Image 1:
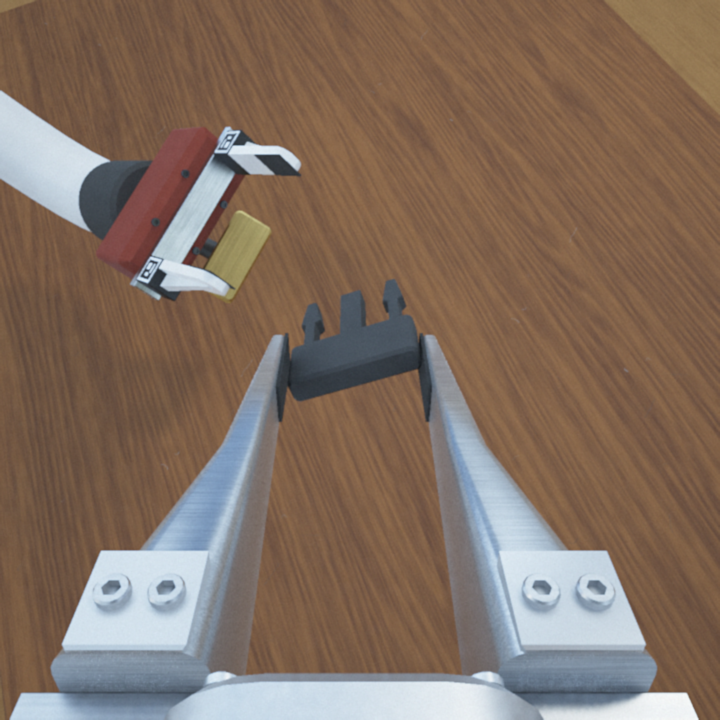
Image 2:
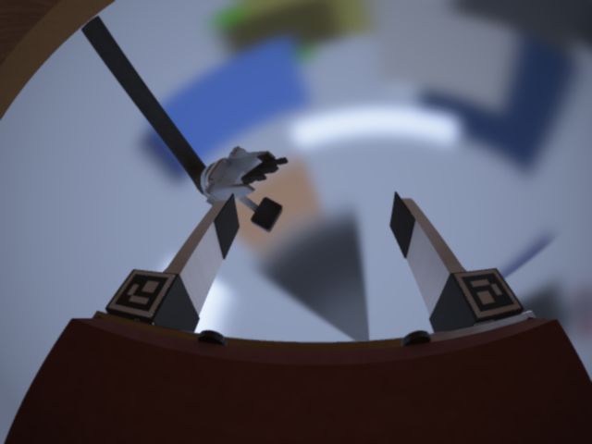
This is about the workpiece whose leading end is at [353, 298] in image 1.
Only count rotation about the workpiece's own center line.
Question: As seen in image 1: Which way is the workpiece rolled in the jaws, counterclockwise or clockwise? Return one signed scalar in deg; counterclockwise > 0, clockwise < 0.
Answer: 19.1
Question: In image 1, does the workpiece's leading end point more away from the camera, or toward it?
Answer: Away
